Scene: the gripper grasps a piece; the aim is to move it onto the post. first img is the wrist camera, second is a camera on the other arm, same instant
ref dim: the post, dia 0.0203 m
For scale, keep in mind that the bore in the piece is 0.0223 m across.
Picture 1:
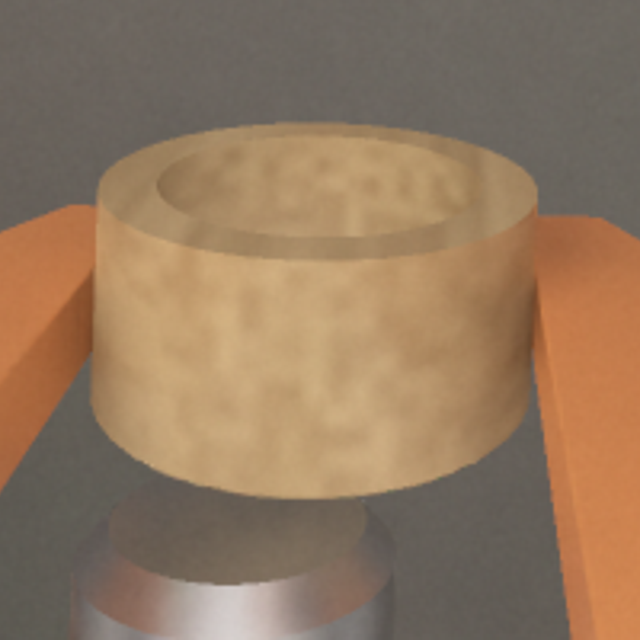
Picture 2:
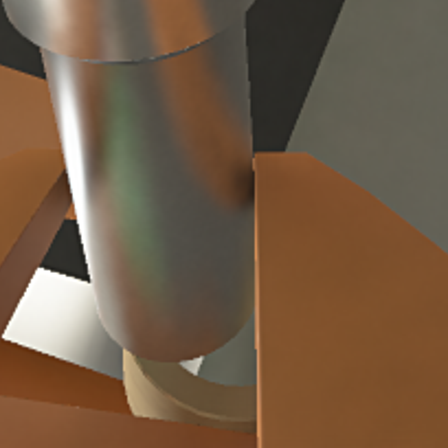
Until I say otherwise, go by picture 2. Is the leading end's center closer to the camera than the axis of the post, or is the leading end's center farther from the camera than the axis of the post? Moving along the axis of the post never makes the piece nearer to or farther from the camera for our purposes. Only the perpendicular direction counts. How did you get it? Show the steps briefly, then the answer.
Picture 2: leading end at (236, 298), post at (179, 290)
Picture 1: leading end at (313, 379), post at (239, 517)
Let g be the gap along the axis, d the offset away from picture 2's camera, and s the offset to the right in picture 2
s ≈ 7.1 mm
In picture 2 it looks 2.2 mm out along the axis: 0.57 g - 0.82 d + 0.04 s = 2.2
In picture 1 it looks 8.2 mm out along the axis: 0.91 g - 0.16 d + 0.38 s = 8.2
Solving: g = 6.4 mm, d = 2.1 mm
Final answer: Farther
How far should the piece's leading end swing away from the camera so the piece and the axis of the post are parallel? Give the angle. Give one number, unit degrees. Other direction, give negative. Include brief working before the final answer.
Leading end at (236, 298)
10 mm back along its center line: (233, 342)
If it were straight, that would be at (240, 343)
The difference has a component of 2.1 px farther from the camera
At about 7.13 px/mm, that's 2.1 / 7.13 = 0.3 mm
Its tail end leans asin(0.3 / 10) = 2° that way, so its leading end points closer to the camera
Final answer: 2
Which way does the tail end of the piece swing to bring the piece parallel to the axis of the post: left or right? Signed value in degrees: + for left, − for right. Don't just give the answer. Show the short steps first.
Leading end at (236, 298)
10 mm back along its center line: (233, 342)
If it were straight, that would be at (240, 343)
The difference has a component of 7.1 px left
At about 7.35 px/mm, that's 7.1 / 7.35 = 1.0 mm
Its tail end leans asin(1.0 / 10) = 6° that way, so its leading end points right
Final answer: -6
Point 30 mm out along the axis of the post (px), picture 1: (261, 40)
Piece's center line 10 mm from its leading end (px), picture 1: (319, 235)
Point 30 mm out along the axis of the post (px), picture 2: (198, 423)
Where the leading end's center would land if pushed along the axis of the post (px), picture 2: (234, 266)
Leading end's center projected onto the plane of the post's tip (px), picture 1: (309, 475)
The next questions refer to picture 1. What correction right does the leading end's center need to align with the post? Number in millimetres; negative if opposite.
-4.5
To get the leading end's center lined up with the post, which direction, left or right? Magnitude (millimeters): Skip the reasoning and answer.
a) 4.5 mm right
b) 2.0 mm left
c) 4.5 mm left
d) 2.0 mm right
c
